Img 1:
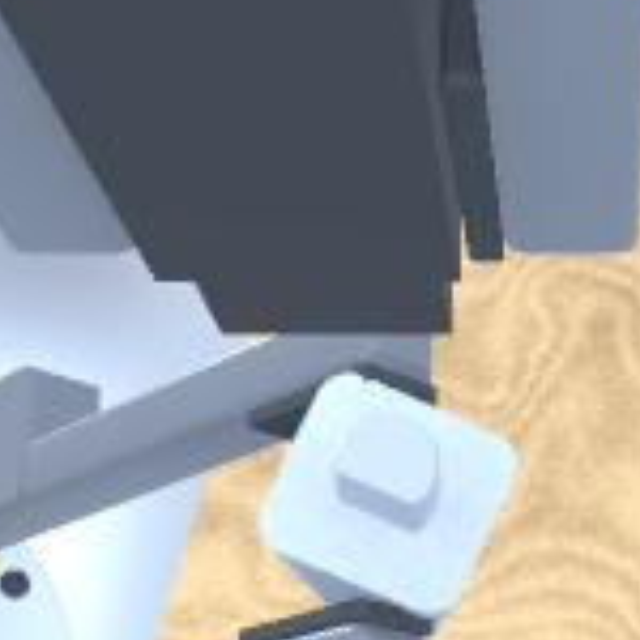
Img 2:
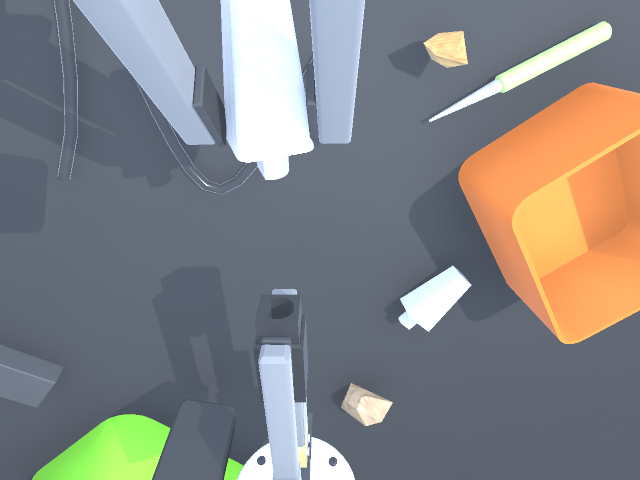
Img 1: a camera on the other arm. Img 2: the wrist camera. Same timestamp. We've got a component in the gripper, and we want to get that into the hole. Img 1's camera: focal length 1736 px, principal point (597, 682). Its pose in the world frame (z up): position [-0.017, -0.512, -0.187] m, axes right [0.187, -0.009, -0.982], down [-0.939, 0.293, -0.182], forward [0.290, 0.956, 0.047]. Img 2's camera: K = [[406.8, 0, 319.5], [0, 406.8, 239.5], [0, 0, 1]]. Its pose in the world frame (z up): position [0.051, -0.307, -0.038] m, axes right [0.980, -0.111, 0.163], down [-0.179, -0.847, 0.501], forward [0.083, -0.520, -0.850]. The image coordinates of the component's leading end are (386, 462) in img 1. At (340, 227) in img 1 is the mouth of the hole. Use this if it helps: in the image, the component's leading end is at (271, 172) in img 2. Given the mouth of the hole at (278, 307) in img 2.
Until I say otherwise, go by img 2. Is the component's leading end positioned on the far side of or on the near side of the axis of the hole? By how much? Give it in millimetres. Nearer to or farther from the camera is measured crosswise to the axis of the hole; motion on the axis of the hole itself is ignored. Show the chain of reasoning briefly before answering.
Img 2: tip at (271, 172), hole at (278, 307)
Img 1: tip at (386, 462), hole at (340, 227)
Let g be the gap along the axis, d the offset away from img 2's camera, and s the offset to the right in img 2
s ≈ 1.4 mm
In img 2 it looks 40.2 mm out along the axis: 0.76 g + 0.65 d = 40.2
In img 1 it looks -2.7 mm across the axis (right is positive): 0.89 d + 0.46 s = -2.7
Solving: g = 56.1 mm, d = -3.8 mm
Answer: near side, 3.8 mm
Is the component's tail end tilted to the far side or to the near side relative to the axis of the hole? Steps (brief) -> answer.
Tip at (271, 172)
30 mm back along its center line: (260, 65)
If it were straight, that would be at (262, 63)
The difference has a component of 1.5 px to the near side
At about 0.57 px/mm, that's 1.5 / 0.57 = 2.6 mm
Its tail end leans asin(2.6 / 30) = 5° that way, so its tip points to the far side
Answer: near side
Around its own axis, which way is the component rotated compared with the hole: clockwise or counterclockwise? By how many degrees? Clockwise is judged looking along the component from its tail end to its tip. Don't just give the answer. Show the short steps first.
Across its tip, its midline runs from (258, 174) to (284, 169)
Matched to the hole, that would run from (257, 172) to (284, 171)
So it's rolled about 23° counterclockwise
Answer: counterclockwise, 23°
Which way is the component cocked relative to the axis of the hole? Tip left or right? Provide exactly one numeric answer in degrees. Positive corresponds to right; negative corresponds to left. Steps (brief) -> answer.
Tip at (271, 172)
30 mm back along its center line: (260, 65)
If it were straight, that would be at (262, 63)
The difference has a component of 1.7 px left
At about 3.9 px/mm, that's 1.7 / 3.9 = 0.4 mm
Its tail end leans asin(0.4 / 30) = 1° that way, so its tip points right
Answer: +1
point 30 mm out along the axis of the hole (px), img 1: (390, 387)
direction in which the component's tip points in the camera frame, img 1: [0.09, -0.20, -0.98]
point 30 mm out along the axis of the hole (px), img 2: (272, 239)
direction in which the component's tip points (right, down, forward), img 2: [0.02, 0.80, 0.59]
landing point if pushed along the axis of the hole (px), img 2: (283, 314)
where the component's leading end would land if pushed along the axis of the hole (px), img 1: (290, 200)
